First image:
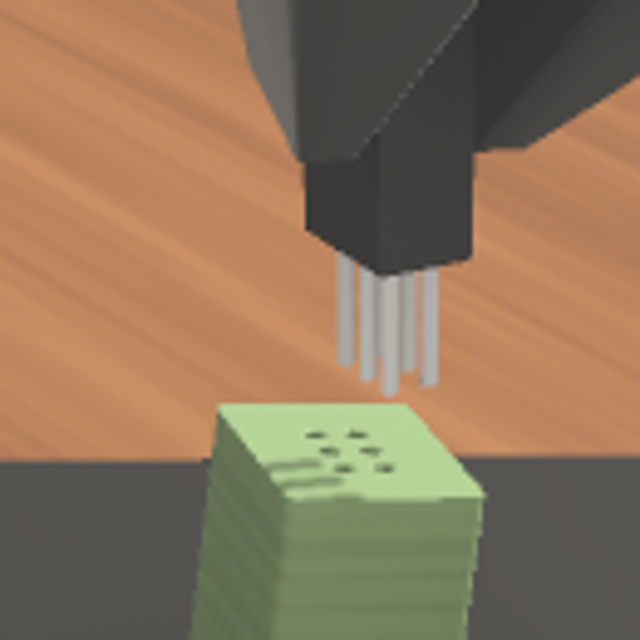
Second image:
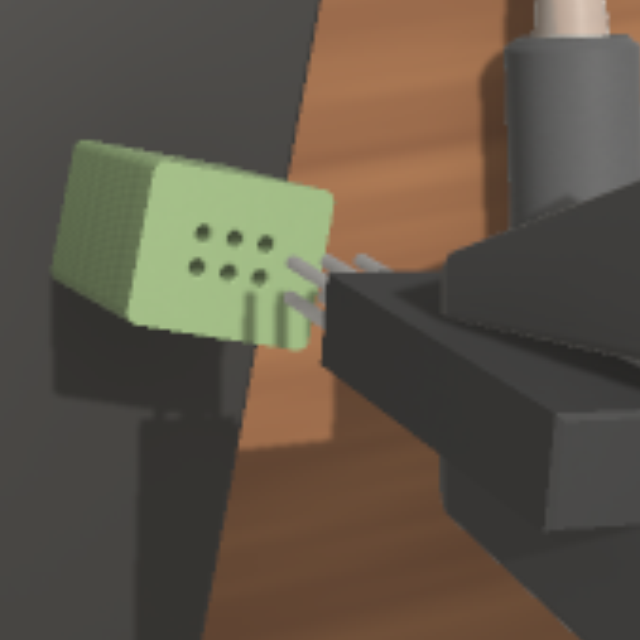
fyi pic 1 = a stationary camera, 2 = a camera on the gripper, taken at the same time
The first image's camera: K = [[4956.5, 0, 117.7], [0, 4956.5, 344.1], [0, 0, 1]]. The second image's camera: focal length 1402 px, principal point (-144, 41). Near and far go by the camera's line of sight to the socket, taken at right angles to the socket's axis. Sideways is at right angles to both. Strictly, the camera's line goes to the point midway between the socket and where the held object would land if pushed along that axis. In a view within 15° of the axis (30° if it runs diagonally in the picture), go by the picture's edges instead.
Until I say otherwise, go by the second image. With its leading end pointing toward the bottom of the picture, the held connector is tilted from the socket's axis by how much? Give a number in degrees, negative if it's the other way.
-7
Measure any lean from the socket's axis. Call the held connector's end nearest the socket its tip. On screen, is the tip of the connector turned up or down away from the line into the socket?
up
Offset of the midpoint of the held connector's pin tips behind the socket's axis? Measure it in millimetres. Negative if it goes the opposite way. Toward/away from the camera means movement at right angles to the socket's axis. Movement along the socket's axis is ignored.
4
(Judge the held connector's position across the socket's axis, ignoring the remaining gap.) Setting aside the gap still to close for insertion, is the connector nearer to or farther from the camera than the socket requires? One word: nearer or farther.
farther
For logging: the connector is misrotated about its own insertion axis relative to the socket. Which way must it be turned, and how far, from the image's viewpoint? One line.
clockwise 11 degrees
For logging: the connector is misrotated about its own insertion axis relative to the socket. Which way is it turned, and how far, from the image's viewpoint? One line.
counterclockwise 11 degrees
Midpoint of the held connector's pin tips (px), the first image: (387, 373)
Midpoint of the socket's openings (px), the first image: (349, 450)
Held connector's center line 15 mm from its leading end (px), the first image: (388, 125)
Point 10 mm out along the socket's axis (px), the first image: (369, 289)
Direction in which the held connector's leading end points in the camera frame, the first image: [0.02, 0.93, 0.37]
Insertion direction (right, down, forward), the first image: [-0.10, 0.93, 0.35]
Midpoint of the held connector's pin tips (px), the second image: (325, 278)
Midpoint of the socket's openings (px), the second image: (232, 256)
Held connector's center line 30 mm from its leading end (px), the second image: (625, 466)
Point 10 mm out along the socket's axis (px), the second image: (300, 282)
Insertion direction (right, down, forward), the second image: [-0.19, -0.02, 0.98]
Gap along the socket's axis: 6 mm
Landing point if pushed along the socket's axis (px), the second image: (280, 262)
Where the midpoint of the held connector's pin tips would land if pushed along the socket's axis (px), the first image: (373, 476)
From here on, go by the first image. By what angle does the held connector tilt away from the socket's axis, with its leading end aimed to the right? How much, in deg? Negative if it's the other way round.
7
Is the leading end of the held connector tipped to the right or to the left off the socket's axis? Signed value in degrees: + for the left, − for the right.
-7
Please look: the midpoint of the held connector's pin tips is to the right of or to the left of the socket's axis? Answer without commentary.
Right
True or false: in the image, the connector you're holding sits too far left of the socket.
False
